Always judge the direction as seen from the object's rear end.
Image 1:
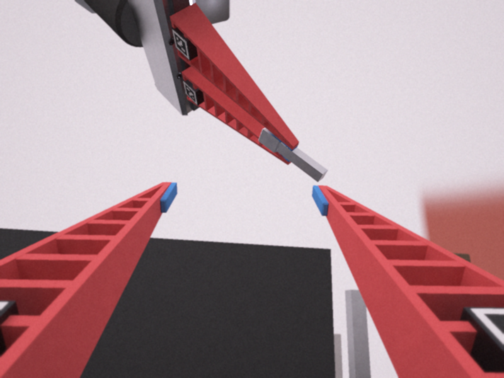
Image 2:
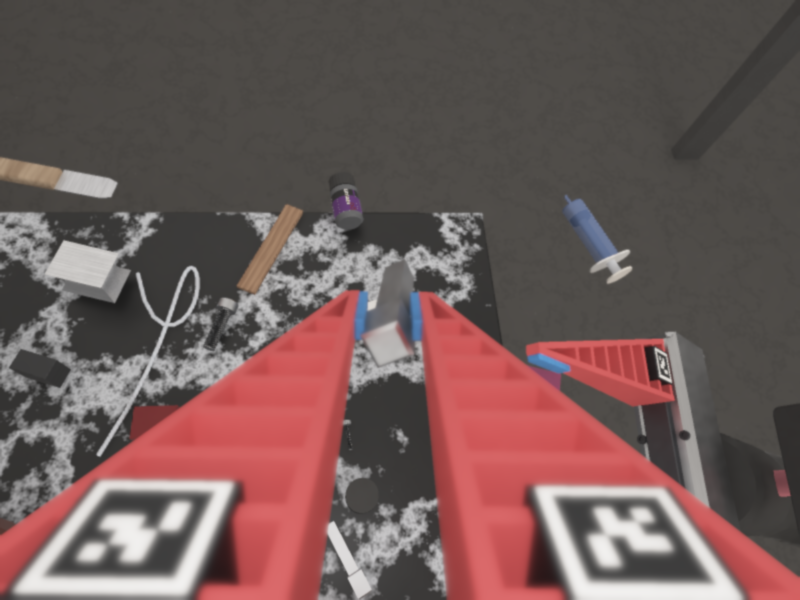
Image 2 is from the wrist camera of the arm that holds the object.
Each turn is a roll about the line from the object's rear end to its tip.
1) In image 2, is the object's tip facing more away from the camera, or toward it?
Away
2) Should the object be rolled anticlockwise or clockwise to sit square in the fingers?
Clockwise
